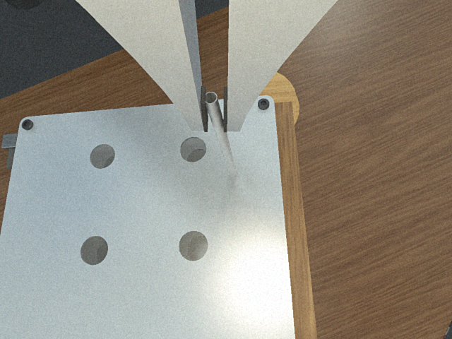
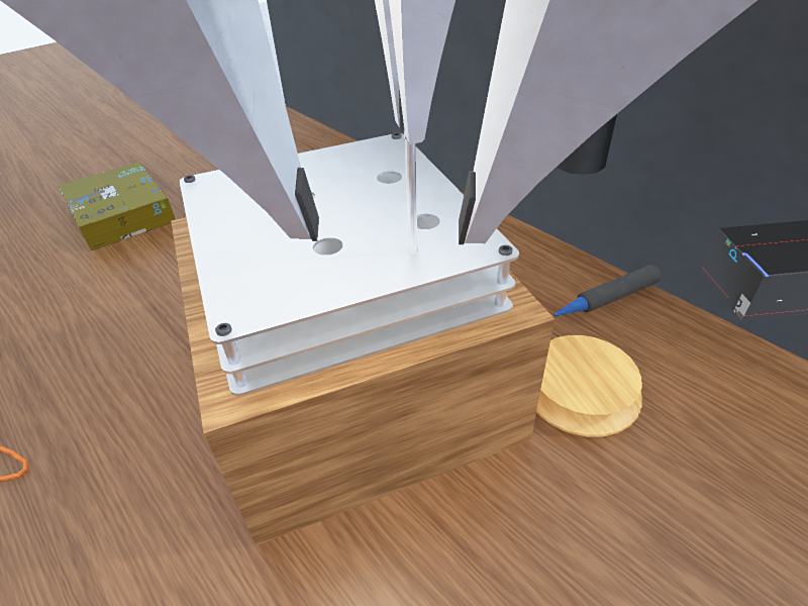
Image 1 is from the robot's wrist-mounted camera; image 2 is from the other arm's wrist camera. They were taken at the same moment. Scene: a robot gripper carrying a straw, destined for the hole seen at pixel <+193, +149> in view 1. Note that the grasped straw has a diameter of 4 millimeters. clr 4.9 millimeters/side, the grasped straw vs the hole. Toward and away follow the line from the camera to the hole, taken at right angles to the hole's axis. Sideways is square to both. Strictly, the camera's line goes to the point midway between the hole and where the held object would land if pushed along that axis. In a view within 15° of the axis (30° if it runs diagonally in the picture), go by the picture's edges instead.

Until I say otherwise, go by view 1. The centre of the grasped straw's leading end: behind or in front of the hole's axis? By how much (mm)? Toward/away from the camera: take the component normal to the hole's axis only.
in front, 20.9 mm
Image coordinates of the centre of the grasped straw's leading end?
(233, 173)
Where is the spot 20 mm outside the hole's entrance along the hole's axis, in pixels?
(183, 132)
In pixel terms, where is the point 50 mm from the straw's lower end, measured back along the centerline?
(220, 130)
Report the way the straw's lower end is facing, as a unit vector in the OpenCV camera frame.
[0.12, 0.31, 0.94]
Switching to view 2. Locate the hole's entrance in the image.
(425, 221)
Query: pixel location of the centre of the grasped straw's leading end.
(413, 251)
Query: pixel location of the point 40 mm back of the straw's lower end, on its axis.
(410, 168)
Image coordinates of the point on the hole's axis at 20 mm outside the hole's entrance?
(425, 183)
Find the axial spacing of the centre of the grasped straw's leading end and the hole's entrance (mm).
0.2 mm
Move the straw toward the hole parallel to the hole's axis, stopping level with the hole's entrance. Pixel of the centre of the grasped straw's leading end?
(413, 251)
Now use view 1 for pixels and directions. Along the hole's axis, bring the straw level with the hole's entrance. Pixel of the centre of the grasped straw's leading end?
(233, 174)
